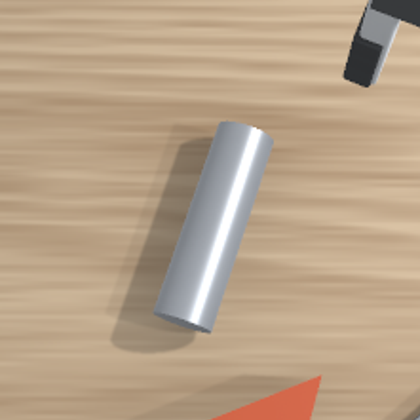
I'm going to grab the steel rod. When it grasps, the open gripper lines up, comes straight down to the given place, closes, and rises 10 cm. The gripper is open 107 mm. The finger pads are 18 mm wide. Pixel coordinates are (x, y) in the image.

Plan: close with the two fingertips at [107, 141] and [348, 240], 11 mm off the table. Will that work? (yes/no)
yes
